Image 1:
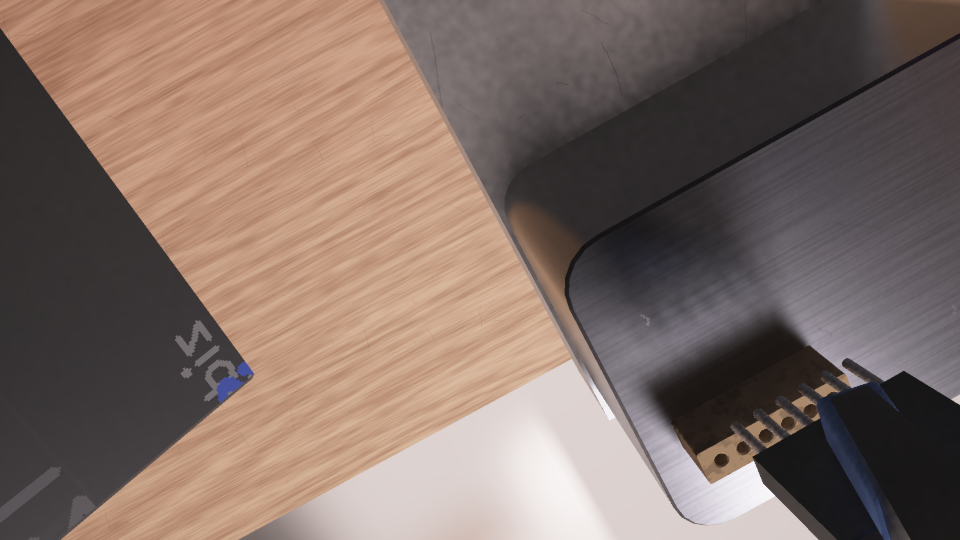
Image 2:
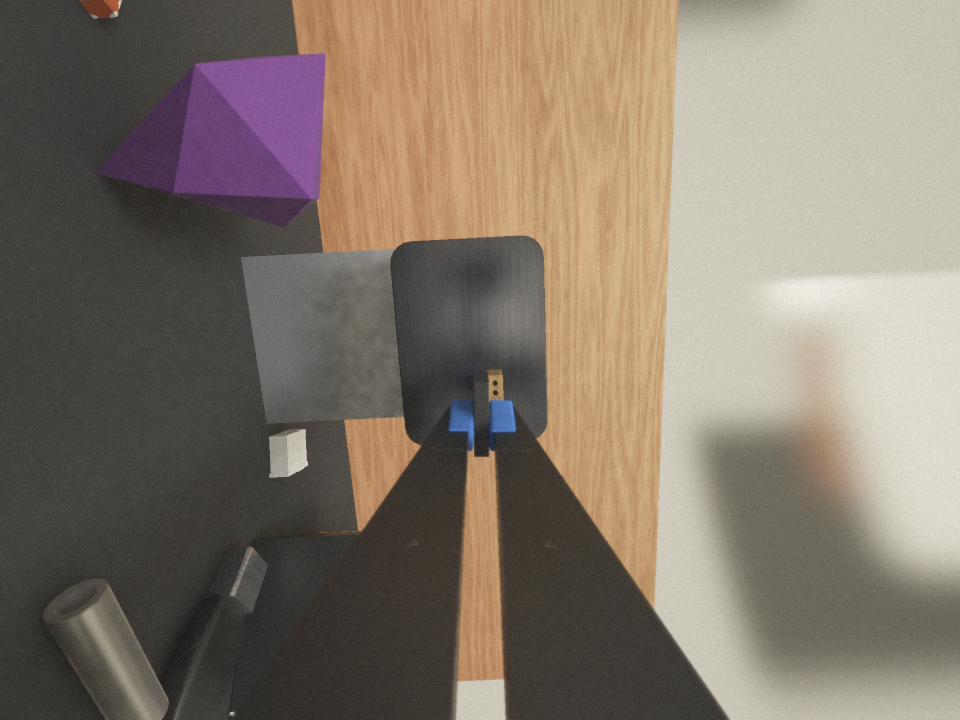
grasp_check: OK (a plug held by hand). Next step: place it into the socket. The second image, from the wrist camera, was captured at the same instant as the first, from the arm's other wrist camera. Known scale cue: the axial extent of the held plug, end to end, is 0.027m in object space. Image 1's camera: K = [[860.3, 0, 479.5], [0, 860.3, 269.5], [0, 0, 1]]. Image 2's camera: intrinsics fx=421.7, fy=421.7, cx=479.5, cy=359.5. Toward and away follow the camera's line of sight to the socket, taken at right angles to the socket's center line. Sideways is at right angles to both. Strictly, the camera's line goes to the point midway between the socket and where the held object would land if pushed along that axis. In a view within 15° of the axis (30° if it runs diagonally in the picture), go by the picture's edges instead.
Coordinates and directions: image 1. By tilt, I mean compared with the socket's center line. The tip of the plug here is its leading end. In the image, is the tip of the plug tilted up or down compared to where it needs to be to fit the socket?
down
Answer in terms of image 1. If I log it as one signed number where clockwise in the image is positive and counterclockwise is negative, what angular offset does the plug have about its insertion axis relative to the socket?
2.3°
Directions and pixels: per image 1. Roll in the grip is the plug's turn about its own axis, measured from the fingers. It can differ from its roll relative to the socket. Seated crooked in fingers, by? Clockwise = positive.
-1.5°
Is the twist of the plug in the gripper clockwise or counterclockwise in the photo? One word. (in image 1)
counterclockwise
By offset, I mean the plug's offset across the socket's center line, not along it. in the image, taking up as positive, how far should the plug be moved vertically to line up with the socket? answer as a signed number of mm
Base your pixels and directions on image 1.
-5 mm
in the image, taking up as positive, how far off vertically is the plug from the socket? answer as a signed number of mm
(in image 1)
+5 mm
